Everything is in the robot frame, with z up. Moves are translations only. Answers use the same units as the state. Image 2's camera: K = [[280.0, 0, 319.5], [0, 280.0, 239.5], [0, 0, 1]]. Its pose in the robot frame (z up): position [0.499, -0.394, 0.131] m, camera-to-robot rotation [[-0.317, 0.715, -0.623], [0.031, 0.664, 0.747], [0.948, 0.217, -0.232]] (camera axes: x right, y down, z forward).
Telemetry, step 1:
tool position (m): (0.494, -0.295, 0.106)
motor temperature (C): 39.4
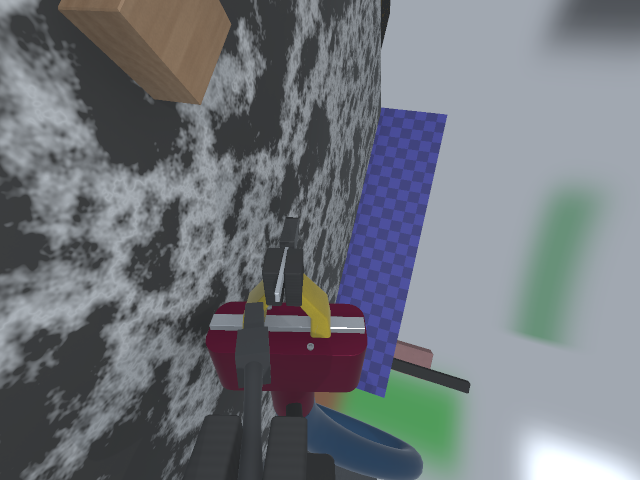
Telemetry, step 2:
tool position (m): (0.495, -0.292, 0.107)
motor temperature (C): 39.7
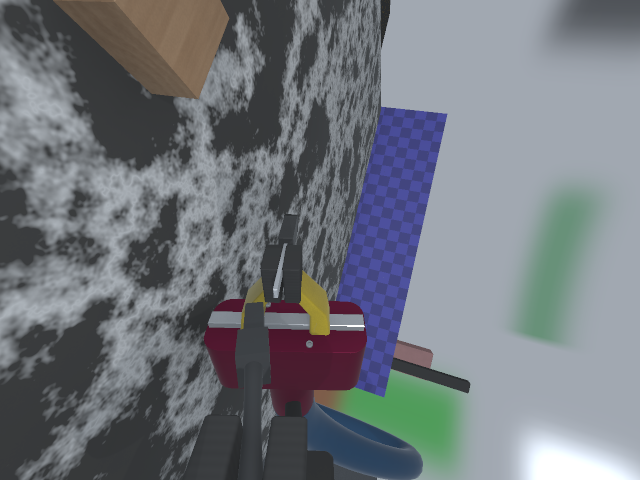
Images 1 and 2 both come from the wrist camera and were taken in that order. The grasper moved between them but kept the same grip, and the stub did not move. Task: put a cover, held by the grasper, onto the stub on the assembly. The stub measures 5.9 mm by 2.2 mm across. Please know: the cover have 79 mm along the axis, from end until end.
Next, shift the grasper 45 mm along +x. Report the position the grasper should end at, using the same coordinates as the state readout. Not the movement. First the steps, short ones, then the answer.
Now at (0.495, -0.292, 0.107)
Move by (0.045, 0.000, 0.000)
x: 0.495 + 0.045 = 0.540
y: -0.292 + 0.000 = -0.292
z: 0.107 + 0.000 = 0.107
Answer: (0.540, -0.292, 0.107)
